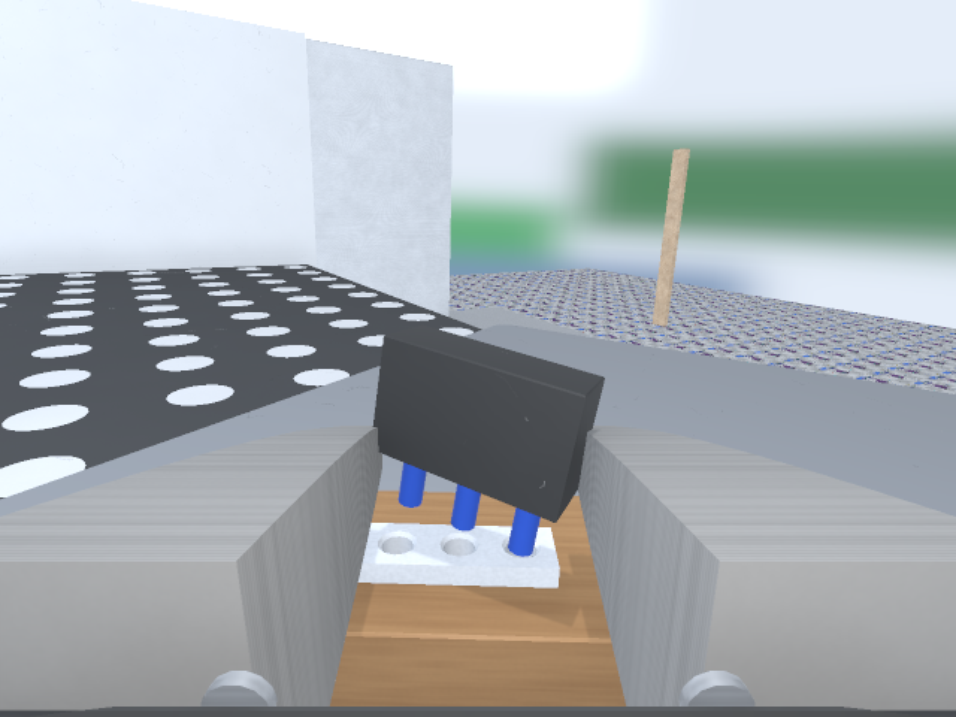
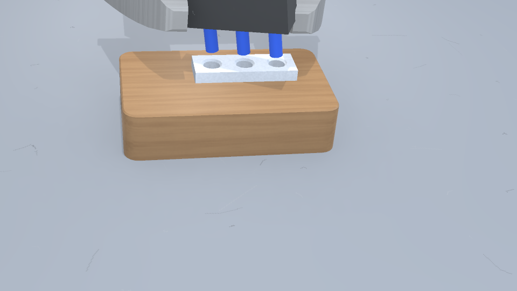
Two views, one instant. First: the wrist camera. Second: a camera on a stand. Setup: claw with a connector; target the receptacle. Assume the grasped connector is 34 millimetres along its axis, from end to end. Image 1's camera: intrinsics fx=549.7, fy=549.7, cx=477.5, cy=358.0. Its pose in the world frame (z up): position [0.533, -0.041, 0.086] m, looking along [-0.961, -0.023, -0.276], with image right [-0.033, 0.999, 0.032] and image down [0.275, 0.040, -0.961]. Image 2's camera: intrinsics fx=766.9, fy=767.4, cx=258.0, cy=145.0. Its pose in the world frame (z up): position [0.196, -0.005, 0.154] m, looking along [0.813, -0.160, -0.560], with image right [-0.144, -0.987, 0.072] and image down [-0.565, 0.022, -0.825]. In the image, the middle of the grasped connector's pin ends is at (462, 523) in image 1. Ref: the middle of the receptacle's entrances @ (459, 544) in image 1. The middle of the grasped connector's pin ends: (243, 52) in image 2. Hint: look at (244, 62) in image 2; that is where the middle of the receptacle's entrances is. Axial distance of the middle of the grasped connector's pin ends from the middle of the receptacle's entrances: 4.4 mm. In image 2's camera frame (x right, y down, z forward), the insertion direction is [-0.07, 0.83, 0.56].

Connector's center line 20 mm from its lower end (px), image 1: (480, 429)
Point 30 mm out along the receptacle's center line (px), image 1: (463, 398)
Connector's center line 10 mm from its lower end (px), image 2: (241, 27)
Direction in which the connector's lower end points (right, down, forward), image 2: [0.06, 0.82, 0.57]
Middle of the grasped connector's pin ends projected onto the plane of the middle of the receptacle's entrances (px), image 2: (243, 63)
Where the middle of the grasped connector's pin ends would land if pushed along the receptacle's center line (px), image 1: (462, 543)
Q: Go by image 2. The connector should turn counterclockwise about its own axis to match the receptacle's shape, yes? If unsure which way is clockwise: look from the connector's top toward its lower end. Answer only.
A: Yes
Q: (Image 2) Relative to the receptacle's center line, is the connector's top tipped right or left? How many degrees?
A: 8° left
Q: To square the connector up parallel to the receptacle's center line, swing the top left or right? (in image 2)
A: Right
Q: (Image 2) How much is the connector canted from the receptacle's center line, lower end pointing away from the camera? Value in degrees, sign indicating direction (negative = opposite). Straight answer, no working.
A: 1
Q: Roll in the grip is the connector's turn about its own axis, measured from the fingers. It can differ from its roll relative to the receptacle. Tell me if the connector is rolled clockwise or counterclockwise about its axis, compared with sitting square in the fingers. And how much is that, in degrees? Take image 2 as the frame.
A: 26° clockwise
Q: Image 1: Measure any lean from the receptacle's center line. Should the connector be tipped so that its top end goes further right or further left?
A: left
